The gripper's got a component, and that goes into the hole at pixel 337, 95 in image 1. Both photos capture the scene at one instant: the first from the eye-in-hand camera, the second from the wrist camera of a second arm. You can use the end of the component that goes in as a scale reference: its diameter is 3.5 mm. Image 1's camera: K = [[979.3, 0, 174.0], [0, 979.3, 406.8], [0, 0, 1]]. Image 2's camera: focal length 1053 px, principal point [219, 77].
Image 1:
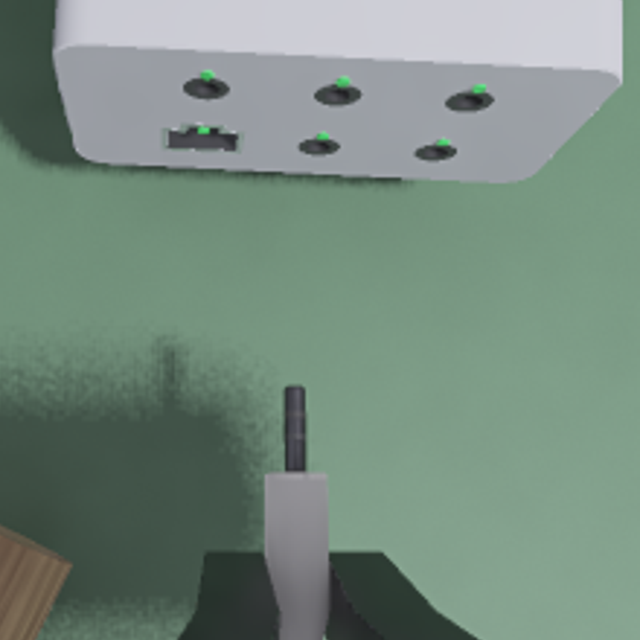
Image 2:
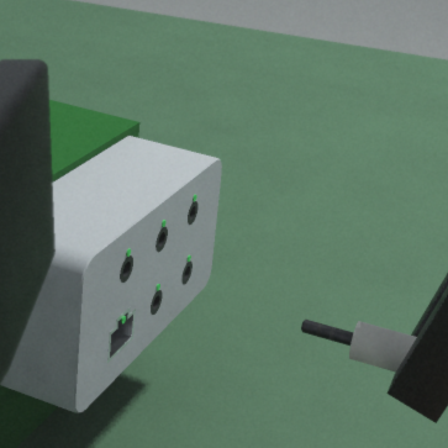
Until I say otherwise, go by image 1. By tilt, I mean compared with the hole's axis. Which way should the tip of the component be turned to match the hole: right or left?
Right
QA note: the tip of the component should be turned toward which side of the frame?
Right
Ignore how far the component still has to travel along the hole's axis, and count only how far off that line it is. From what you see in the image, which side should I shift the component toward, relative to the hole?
The right
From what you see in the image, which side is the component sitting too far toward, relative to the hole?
The left
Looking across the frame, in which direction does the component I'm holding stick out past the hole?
To the left.
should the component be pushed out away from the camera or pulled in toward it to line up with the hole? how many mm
pulled in toward the camera, 10 mm
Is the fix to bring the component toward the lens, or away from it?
Toward the lens, 10 mm.
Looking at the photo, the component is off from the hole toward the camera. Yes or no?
No
